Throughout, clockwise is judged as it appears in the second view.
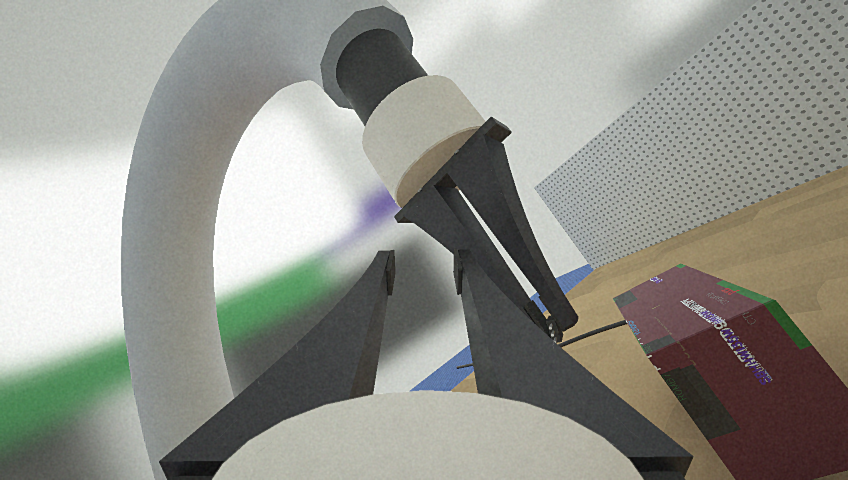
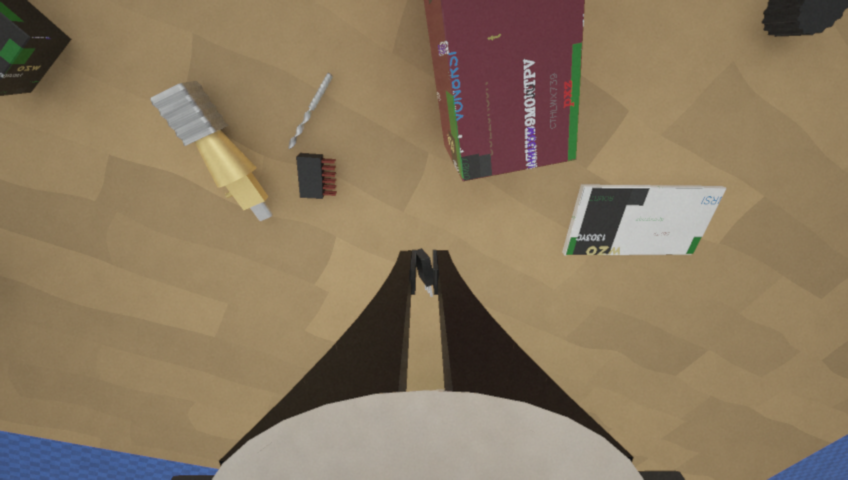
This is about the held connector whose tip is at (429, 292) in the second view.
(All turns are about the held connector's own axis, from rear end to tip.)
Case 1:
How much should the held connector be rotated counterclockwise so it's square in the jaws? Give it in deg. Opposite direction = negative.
-20
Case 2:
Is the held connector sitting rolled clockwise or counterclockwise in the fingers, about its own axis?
Counterclockwise
